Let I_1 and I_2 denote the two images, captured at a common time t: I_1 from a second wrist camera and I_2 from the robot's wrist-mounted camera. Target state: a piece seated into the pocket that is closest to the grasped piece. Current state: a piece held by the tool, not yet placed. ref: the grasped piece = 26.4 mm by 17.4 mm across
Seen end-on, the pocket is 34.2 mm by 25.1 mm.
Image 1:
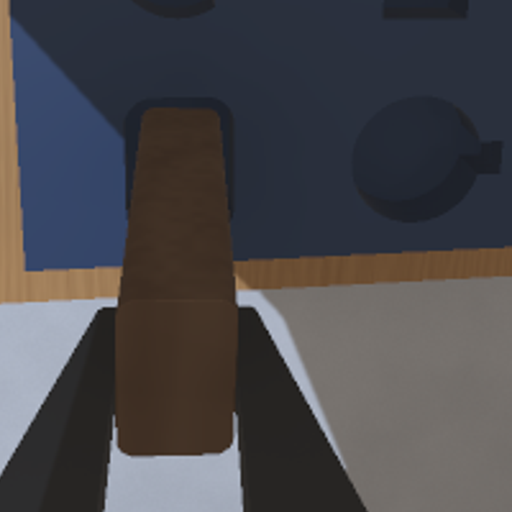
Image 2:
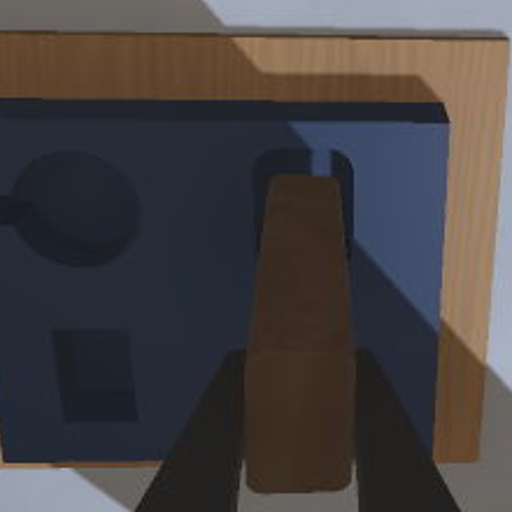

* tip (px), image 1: (180, 162)
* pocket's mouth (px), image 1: (180, 168)
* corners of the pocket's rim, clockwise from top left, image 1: (122, 98), (234, 96), (234, 234), (126, 239)
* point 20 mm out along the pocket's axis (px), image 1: (183, 202)
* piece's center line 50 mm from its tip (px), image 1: (178, 274)
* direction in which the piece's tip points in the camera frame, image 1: [-0.10, -0.30, 0.95]
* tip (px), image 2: (303, 224)
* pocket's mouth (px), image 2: (303, 211)
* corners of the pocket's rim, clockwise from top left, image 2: (251, 148), (354, 148), (352, 271), (255, 271)
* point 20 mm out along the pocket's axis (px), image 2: (298, 249)
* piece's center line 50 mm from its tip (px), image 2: (301, 327)
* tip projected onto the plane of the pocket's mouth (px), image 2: (303, 219)
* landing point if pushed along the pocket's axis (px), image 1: (179, 158)
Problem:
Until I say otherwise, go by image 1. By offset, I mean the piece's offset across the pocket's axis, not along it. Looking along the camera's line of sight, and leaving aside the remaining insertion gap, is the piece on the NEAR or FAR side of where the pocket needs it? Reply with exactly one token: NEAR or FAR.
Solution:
NEAR
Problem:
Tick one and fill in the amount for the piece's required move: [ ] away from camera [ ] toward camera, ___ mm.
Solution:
Away from camera, 2 mm
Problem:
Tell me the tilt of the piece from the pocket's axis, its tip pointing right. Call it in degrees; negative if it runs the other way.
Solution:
2.9
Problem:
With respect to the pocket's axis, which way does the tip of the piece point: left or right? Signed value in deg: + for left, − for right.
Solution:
-2.9
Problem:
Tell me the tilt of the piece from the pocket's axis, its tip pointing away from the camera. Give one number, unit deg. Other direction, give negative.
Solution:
-2.6
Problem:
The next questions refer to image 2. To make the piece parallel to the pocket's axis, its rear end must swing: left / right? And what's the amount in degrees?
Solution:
left, 2.3°
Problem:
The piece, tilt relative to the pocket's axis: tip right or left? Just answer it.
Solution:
left
